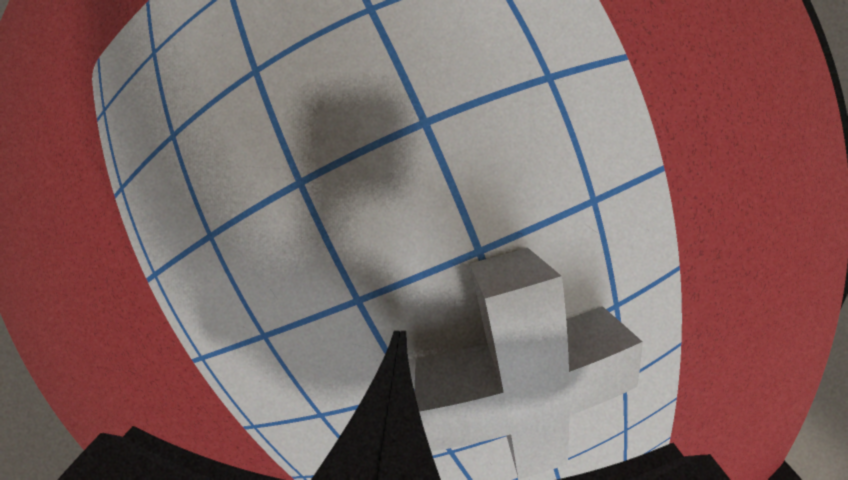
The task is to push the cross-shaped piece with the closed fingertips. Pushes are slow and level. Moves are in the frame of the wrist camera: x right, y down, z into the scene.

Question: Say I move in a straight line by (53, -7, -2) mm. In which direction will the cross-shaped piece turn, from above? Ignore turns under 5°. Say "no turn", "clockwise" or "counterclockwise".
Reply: clockwise

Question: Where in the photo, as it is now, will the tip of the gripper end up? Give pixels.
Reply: (539, 319)

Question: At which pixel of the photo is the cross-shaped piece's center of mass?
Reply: (527, 379)

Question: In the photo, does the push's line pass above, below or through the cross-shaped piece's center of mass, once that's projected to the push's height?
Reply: Above it
